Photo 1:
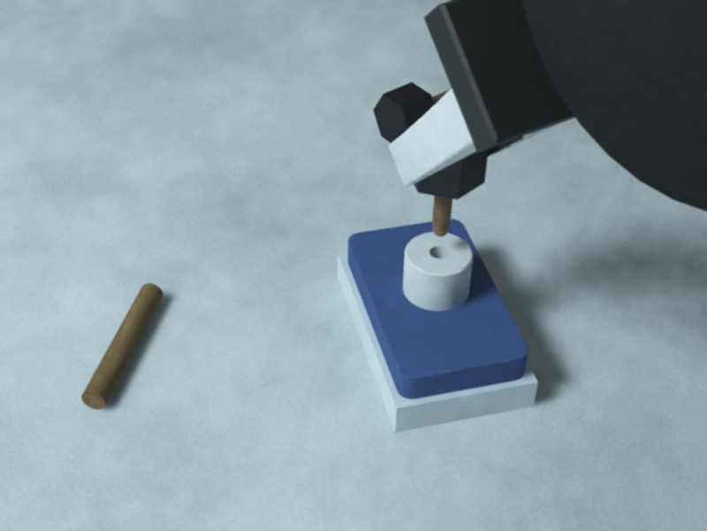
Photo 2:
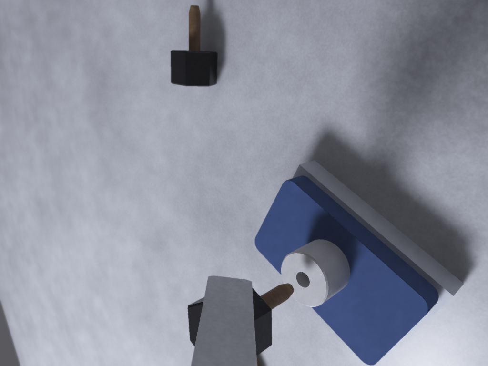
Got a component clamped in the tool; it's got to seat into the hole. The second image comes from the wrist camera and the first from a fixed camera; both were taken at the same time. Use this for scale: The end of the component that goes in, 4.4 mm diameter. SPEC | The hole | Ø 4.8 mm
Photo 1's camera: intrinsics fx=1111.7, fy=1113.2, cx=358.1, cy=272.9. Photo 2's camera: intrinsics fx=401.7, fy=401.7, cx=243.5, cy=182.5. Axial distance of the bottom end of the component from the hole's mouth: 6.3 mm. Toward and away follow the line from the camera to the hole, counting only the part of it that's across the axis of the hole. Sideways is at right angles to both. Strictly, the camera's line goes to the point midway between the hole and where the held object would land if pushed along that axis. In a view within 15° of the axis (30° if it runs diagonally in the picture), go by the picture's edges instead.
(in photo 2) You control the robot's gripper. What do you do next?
It's lined up and straight, so slide it straight in.
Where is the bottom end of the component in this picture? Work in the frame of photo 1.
(440, 232)
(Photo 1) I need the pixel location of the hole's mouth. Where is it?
(438, 252)
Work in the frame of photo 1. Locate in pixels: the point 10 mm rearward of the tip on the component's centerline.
(443, 199)
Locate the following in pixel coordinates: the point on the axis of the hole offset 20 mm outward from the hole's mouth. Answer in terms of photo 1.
(444, 186)
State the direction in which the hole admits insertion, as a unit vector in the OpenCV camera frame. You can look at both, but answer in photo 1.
[-0.02, 0.75, 0.66]
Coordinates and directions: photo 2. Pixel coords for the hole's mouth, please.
(302, 279)
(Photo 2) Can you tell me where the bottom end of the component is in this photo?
(289, 288)
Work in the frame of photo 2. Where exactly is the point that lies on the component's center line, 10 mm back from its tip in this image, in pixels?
(265, 303)
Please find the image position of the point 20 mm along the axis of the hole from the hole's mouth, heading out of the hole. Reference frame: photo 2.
(255, 308)
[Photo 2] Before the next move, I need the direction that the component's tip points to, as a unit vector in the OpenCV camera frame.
[0.70, -0.20, 0.69]
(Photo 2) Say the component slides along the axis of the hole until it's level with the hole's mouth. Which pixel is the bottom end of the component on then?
(302, 280)
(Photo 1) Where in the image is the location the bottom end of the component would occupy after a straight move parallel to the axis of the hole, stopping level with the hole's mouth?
(438, 252)
